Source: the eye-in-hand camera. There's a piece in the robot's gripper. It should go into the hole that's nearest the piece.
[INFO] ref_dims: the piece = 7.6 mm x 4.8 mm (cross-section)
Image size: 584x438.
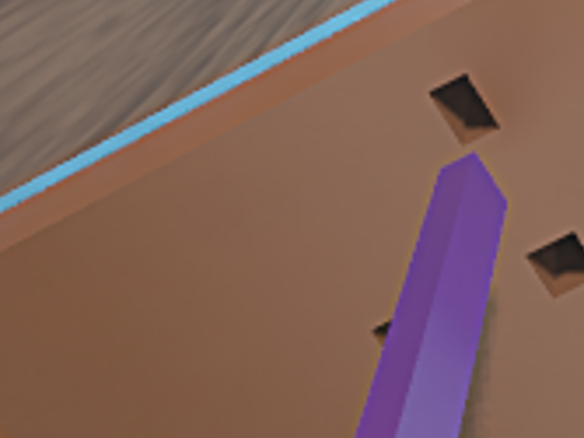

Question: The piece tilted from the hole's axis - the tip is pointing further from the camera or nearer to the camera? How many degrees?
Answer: nearer, 1°
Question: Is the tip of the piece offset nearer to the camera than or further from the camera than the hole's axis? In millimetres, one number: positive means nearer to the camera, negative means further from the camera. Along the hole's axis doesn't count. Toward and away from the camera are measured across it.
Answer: -4
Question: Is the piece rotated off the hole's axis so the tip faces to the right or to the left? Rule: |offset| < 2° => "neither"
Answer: neither
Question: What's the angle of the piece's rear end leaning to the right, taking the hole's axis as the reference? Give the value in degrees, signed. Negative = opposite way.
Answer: -1
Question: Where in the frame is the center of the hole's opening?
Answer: (464, 110)
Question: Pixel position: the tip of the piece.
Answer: (474, 184)
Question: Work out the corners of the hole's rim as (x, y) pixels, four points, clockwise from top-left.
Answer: (427, 92), (465, 72), (500, 127), (462, 147)
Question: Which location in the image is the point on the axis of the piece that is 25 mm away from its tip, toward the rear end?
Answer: (447, 285)
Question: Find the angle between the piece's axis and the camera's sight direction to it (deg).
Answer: 26°
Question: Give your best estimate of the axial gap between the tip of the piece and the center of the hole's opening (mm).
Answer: 12 mm
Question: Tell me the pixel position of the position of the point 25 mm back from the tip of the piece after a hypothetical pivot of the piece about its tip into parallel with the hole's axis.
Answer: (452, 280)
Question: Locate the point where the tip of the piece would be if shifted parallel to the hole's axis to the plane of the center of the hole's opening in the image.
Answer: (483, 145)
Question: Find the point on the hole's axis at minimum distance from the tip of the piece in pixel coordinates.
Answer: (454, 146)
